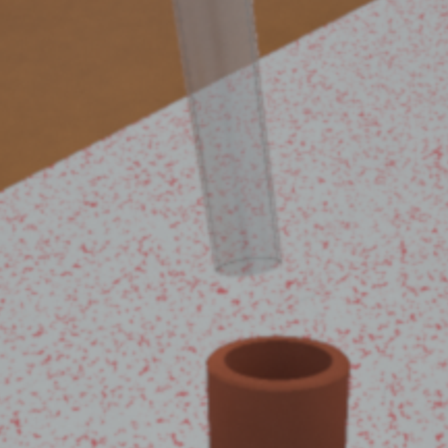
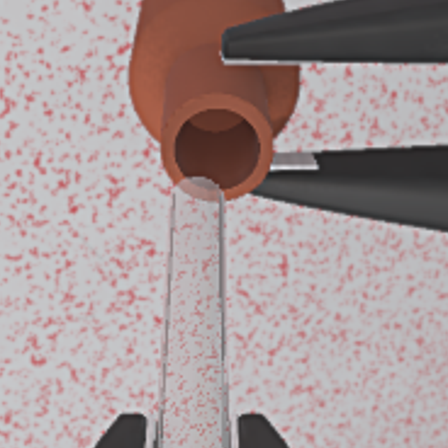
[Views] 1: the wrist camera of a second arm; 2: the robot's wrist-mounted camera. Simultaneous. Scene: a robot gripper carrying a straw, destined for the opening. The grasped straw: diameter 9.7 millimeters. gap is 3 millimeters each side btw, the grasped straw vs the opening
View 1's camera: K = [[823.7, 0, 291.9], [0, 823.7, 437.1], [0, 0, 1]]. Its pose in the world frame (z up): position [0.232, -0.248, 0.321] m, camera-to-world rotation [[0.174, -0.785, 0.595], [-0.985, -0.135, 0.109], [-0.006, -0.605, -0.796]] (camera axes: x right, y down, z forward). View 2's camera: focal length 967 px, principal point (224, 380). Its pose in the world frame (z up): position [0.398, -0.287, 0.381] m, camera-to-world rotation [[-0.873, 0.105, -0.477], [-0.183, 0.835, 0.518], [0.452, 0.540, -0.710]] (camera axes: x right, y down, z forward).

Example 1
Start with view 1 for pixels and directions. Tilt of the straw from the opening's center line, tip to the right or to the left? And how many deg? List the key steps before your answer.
Tip at (248, 266)
30 mm back along its center line: (216, 31)
If it were straight, that would be at (246, 29)
The difference has a component of 29.9 px to the left
At about 8.03 px/mm, that's 29.9 / 8.03 = 3.7 mm
Its tail end leans asin(3.7 / 30) = 7° that way, so its tip points to the right
Final answer: 7° right
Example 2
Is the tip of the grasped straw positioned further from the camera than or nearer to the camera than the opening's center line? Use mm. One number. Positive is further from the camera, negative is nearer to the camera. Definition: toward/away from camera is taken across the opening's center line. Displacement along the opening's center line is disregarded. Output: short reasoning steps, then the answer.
View 1: tip at (248, 266), opening at (278, 359)
View 2: tip at (197, 201), opening at (217, 150)
Let g be the gap along the axis, d the offset away from view 1's camera, and s the offset to the right in view 1
s ≈ -4.2 mm
In view 1 it looks 13.0 mm out along the axis: 0.93 g + 0.37 d + 0.01 s = 13.0
In view 2 it looks -3.8 mm across the axis (right is positive): -1.0 d + 0.02 s = -3.8
Solving: g = 12.5 mm, d = 3.7 mm
Final answer: 3.7
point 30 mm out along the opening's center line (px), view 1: (279, 139)
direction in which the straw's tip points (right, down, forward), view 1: [0.11, 0.89, 0.45]
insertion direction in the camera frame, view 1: [-0.01, 0.89, 0.45]
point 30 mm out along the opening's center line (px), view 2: (219, 223)
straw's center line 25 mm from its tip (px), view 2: (195, 287)
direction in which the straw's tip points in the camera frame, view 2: [-0.01, -0.68, 0.74]
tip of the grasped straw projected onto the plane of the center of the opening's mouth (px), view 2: (197, 172)
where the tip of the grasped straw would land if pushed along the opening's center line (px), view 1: (249, 349)
